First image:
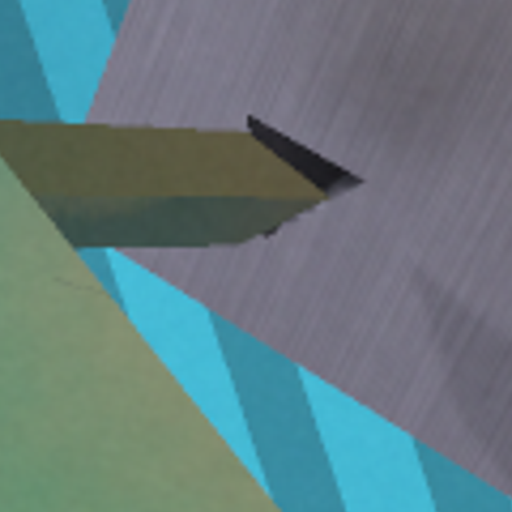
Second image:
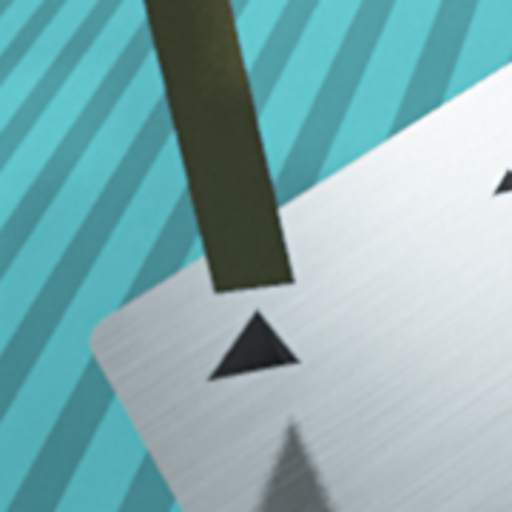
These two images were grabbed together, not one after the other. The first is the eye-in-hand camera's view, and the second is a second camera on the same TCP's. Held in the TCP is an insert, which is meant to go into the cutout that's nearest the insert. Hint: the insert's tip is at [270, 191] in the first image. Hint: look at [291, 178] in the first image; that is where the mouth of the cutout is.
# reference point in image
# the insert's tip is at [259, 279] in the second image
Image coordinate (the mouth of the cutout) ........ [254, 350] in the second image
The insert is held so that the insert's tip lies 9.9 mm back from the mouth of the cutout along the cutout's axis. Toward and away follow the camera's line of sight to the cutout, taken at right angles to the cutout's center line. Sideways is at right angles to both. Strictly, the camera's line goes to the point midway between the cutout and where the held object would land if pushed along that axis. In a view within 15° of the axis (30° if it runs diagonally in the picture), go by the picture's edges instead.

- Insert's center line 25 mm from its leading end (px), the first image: [81, 189]
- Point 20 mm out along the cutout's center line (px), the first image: [181, 262]
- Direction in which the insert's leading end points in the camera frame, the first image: [0.73, 0.04, 0.68]
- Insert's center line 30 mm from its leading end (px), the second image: [198, 21]
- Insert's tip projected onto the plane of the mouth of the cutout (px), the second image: [287, 340]
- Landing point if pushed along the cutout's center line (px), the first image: [322, 152]
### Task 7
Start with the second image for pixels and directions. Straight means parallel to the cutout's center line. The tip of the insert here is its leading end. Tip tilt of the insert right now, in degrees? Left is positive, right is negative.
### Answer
+11°
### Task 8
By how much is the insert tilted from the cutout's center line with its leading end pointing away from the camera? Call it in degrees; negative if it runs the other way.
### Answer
-17
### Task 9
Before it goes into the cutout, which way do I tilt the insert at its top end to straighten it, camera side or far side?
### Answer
Camera side
